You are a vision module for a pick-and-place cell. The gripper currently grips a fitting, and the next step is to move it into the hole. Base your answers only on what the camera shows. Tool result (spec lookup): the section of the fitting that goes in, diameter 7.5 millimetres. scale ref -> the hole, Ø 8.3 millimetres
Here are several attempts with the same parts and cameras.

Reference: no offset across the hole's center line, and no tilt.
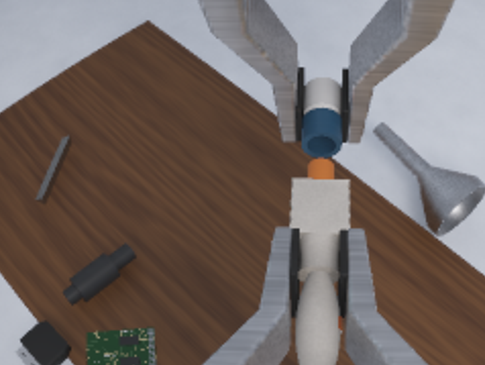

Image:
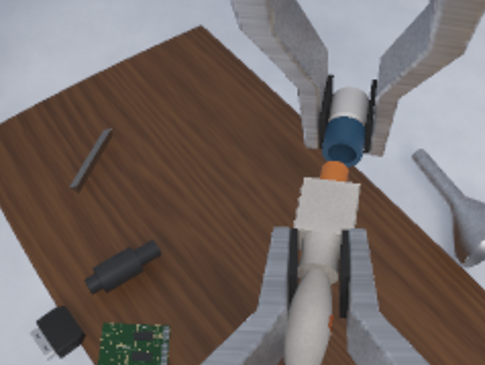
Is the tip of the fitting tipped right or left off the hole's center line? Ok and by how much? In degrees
0°

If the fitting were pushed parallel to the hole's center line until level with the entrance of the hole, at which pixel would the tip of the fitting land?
(337, 154)

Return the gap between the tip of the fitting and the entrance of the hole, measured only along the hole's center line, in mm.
5.7 mm

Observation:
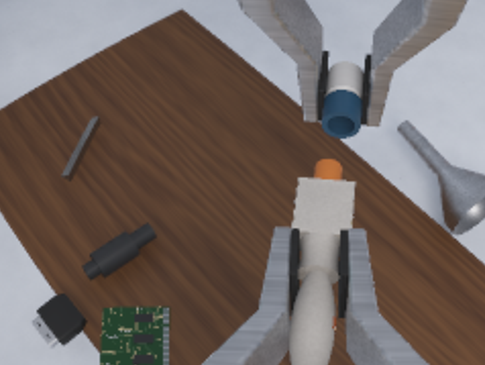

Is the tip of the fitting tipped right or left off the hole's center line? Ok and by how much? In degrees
0°

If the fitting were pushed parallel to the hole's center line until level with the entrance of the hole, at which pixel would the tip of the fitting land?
(333, 122)

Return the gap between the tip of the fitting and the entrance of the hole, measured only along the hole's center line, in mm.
17.0 mm

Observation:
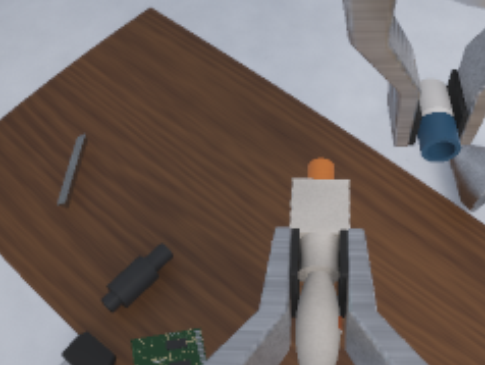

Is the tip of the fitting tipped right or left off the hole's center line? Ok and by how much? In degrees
Right, 4°

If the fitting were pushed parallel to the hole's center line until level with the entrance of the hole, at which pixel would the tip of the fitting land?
(320, 162)

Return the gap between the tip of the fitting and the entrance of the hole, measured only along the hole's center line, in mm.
1.4 mm

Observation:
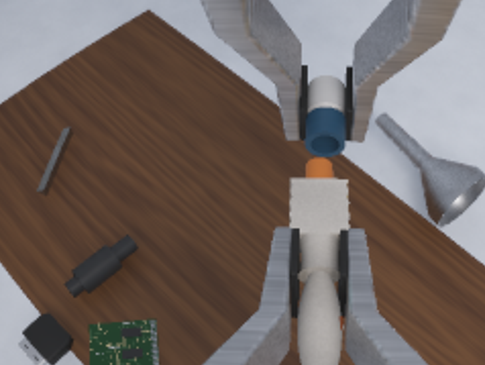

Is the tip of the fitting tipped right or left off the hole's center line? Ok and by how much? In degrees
Left, 1°

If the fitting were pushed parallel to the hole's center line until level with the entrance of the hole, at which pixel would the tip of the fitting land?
(319, 144)

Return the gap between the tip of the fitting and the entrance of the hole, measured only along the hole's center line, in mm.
7.5 mm

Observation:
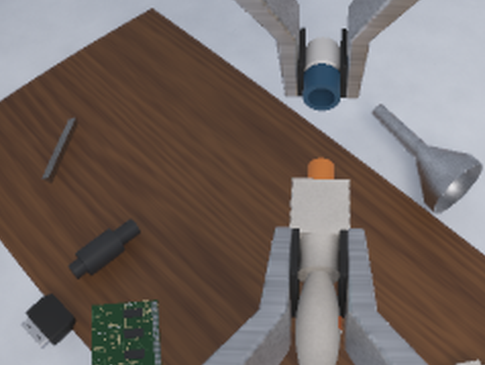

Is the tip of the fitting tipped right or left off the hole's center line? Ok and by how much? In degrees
0°

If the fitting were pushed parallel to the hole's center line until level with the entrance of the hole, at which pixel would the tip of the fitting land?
(322, 97)

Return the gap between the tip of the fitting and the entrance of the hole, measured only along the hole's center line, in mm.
26.7 mm

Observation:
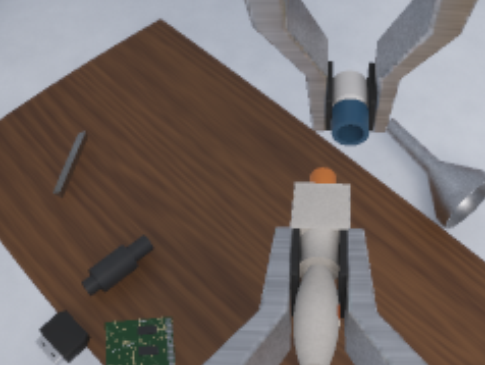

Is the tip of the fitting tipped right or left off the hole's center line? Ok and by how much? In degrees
Right, 1°

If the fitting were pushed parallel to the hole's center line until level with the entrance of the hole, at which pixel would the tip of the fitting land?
(324, 128)

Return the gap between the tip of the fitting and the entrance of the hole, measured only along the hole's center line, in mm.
18.4 mm

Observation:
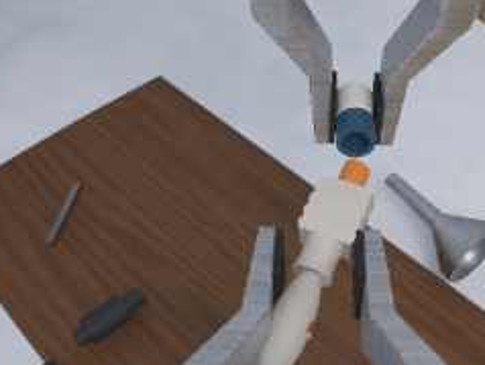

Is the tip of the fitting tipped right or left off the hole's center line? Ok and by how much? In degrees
Right, 22°

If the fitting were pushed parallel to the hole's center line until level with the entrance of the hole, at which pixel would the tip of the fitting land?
(356, 138)

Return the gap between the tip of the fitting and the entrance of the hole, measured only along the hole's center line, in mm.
11.9 mm
